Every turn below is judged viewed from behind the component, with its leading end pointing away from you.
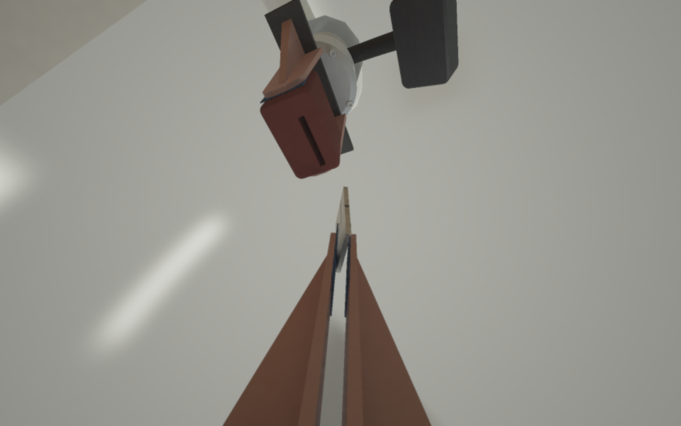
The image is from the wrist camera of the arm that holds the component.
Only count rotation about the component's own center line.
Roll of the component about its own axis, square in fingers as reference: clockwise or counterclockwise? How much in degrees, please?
clockwise, 7.5°
